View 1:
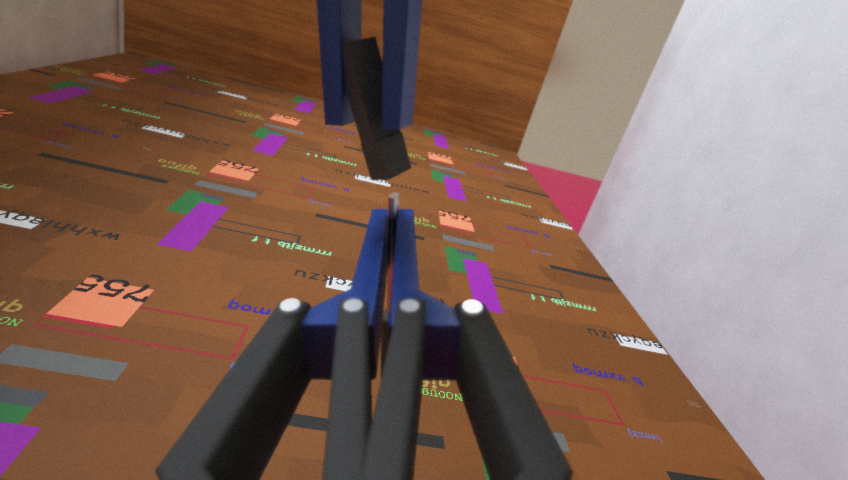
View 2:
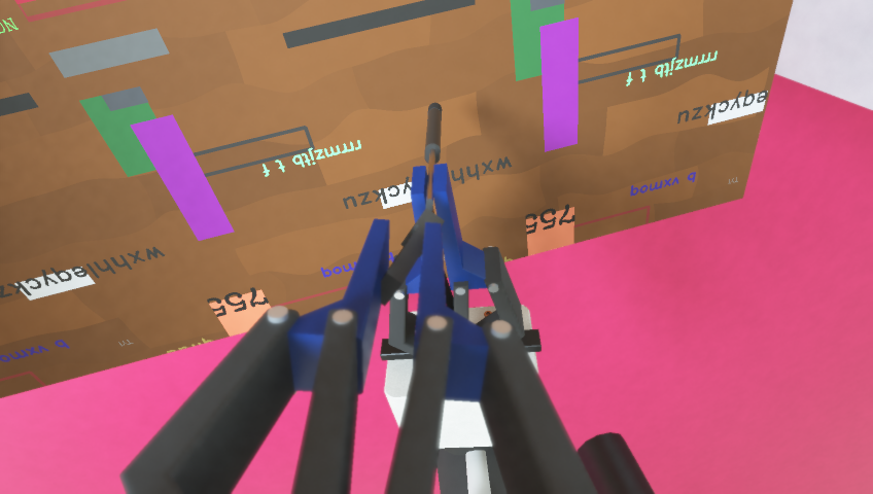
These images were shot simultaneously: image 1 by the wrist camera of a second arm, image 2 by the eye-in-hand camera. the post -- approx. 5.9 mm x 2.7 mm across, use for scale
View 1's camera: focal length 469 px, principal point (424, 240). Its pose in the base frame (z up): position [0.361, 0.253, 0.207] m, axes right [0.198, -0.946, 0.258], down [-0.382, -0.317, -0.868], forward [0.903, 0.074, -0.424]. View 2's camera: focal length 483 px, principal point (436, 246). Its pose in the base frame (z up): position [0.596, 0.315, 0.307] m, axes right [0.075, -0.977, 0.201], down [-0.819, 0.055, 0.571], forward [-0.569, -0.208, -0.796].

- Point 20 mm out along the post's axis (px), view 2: (427, 234)
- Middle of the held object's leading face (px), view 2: (428, 224)
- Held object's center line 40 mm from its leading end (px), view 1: (354, 42)
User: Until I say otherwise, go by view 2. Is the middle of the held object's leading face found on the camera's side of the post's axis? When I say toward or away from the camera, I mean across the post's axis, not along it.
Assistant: No
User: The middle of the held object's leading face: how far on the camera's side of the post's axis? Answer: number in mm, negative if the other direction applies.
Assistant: -3
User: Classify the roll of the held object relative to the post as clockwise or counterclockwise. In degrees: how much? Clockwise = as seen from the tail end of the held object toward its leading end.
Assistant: Clockwise, 27°
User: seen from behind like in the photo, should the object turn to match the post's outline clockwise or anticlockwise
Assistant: anticlockwise
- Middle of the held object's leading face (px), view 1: (391, 174)
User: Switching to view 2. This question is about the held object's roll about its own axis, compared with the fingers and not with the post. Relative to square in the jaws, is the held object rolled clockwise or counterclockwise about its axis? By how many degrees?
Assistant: Clockwise, 27°
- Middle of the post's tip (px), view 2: (429, 205)
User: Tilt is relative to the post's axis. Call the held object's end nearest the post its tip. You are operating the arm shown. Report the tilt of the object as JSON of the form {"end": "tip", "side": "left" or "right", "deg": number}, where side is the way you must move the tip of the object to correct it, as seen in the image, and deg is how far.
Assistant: {"end": "tip", "side": "left", "deg": 17}
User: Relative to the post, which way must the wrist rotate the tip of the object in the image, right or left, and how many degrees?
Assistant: Left, 17 degrees
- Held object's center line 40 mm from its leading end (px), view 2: (386, 289)
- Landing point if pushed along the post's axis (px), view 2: (428, 213)
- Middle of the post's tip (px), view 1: (393, 195)
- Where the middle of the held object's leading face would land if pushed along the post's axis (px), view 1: (391, 198)
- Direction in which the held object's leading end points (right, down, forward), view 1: [0.24, 0.91, 0.34]
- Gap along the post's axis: 8 mm
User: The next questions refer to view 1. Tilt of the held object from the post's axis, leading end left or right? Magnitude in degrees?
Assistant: Right, 16°
